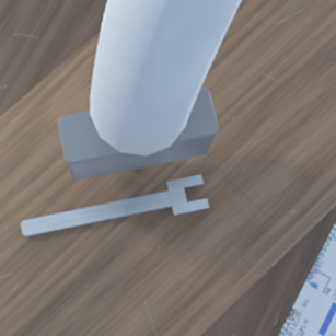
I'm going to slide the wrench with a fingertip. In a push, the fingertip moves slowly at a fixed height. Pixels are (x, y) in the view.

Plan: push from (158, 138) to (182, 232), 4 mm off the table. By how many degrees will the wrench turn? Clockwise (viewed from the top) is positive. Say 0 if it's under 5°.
32
